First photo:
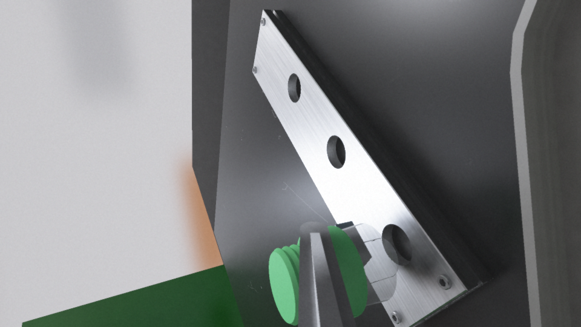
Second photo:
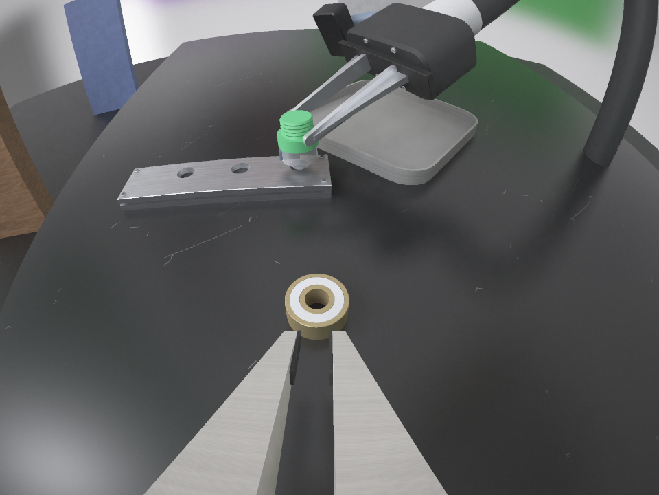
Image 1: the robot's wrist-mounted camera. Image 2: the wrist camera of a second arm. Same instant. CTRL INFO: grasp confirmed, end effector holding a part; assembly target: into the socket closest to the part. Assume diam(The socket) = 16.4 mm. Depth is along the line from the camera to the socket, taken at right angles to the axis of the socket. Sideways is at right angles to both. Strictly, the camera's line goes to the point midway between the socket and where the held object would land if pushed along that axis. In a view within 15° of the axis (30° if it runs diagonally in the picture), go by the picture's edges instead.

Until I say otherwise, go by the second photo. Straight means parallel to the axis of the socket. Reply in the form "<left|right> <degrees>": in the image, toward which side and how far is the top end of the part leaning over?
left 3
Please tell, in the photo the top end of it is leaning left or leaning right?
left
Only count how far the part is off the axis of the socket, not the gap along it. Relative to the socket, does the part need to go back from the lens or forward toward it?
Back from the lens, 4.9 mm.
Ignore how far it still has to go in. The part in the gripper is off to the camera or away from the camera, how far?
To the camera, 4.9 mm.
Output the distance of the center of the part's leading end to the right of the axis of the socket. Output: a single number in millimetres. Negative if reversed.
1.6
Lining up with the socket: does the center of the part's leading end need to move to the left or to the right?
left
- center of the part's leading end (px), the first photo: [385, 256]
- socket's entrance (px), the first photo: [396, 244]
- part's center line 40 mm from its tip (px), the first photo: [293, 283]
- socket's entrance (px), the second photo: [298, 165]
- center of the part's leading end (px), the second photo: [300, 164]
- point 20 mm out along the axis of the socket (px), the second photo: [298, 145]
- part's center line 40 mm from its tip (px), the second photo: [296, 122]
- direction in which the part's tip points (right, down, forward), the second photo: [0.03, 0.67, 0.74]
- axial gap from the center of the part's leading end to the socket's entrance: 3.7 mm
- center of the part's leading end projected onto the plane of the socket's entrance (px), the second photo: [300, 168]
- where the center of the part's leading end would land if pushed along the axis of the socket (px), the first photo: [393, 254]
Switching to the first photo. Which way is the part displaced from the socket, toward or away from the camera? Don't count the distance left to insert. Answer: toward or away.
away
